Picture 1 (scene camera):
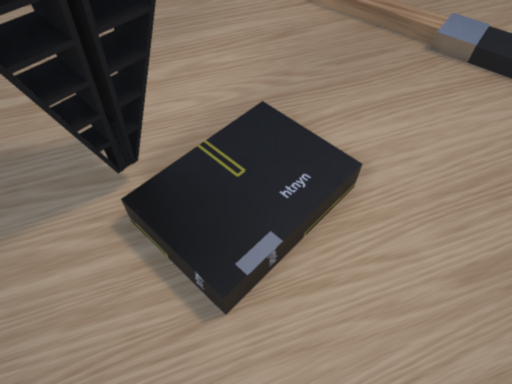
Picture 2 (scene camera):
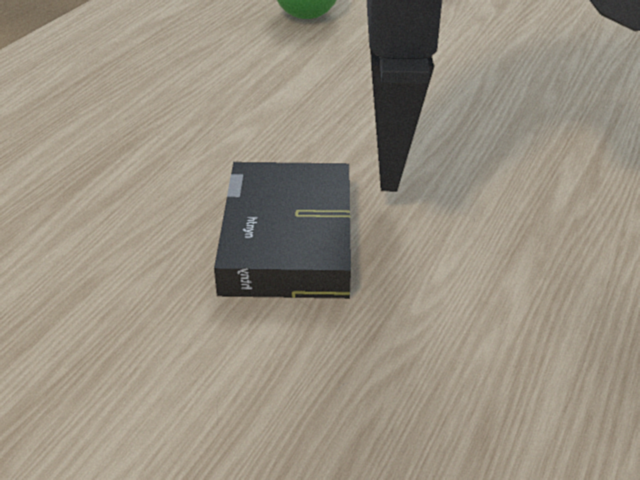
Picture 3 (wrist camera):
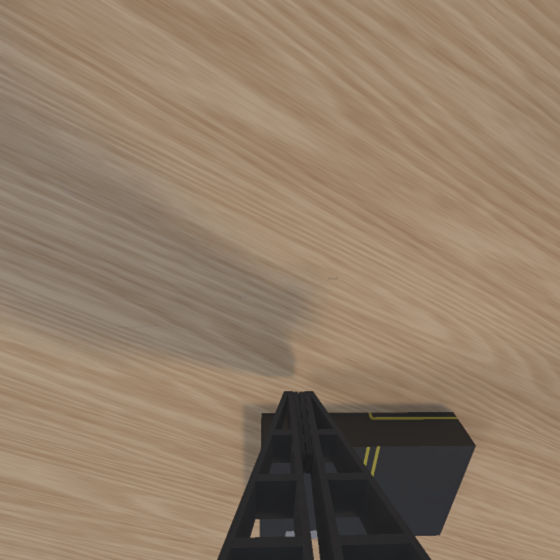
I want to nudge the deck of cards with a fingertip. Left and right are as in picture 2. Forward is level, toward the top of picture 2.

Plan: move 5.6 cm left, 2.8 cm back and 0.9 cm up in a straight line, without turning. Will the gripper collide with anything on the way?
Yes
